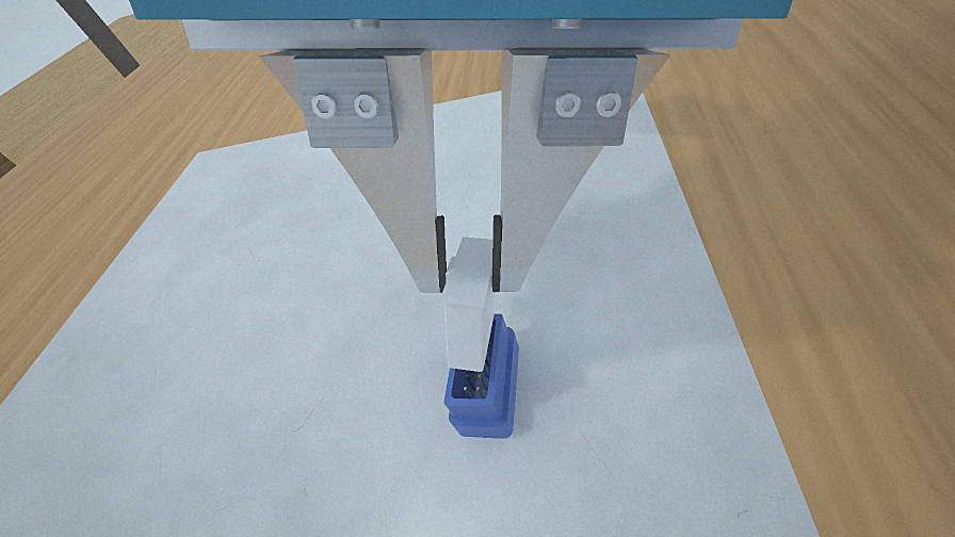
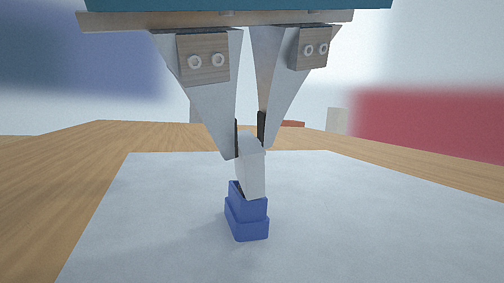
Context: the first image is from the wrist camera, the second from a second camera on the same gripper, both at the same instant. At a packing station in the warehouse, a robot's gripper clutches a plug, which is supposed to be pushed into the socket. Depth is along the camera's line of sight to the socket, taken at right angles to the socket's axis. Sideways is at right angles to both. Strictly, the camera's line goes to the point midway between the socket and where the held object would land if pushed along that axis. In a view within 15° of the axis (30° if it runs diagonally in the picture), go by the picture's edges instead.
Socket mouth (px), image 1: (474, 356)
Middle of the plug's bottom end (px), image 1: (472, 336)
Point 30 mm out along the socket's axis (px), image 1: (448, 304)
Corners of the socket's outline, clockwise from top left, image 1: (463, 318), (496, 318), (486, 399), (450, 398)
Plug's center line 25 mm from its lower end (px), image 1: (472, 276)
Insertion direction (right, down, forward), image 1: [0.23, 0.63, 0.74]
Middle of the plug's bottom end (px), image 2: (249, 184)
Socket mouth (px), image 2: (246, 188)
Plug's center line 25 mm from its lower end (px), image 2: (247, 147)
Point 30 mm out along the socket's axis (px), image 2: (249, 140)
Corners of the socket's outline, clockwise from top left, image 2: (232, 181), (248, 180), (263, 197), (243, 198)
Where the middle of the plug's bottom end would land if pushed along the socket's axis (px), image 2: (248, 191)
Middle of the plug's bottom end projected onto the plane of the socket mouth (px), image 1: (476, 343)

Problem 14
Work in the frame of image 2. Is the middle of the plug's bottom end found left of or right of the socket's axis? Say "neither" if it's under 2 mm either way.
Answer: neither

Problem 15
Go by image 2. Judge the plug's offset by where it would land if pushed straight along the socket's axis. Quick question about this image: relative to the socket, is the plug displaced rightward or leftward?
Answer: It's displaced rightward.

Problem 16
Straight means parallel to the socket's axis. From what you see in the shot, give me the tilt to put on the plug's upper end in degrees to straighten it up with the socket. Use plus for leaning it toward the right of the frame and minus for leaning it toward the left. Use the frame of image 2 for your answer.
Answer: 6°

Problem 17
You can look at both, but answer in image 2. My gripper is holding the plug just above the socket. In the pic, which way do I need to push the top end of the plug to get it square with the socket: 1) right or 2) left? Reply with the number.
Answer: 1

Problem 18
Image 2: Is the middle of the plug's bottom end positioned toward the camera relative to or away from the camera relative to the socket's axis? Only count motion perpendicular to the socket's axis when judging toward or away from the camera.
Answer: Toward

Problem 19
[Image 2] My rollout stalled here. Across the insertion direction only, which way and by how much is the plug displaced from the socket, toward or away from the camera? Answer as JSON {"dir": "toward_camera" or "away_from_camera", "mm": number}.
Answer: {"dir": "toward_camera", "mm": 4.3}

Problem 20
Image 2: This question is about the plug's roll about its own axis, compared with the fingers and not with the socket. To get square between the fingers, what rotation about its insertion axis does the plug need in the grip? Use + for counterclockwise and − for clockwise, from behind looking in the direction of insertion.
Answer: 11°

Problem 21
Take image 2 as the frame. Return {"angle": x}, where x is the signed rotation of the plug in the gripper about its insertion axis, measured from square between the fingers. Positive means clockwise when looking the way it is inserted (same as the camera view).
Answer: {"angle": 11}

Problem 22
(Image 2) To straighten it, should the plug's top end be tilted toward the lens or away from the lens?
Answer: Away from the lens, 18 degrees.

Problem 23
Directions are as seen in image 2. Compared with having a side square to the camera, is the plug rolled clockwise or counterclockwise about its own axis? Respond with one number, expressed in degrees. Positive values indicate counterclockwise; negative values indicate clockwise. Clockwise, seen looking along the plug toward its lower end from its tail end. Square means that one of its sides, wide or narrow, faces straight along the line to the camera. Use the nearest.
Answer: 14

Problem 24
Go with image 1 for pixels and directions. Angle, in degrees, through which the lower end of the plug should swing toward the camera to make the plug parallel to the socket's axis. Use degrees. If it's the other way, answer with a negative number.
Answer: -7

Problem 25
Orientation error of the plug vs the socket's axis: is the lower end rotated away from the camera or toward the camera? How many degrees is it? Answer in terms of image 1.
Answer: Toward, 7 degrees

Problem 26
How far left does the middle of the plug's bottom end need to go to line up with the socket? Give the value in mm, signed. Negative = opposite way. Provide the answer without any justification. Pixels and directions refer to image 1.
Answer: 2.3

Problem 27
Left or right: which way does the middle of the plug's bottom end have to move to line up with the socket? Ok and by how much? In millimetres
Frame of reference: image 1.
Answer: Left, 2.3 mm

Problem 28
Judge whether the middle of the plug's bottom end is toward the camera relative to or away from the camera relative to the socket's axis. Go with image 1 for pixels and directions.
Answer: Away

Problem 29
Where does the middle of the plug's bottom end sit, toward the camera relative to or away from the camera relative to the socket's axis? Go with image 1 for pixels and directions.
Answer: Away
